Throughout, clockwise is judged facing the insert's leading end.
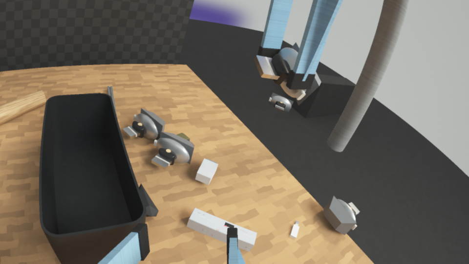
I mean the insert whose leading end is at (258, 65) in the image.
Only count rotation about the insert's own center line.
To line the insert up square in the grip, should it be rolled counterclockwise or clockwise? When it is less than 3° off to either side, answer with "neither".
counterclockwise
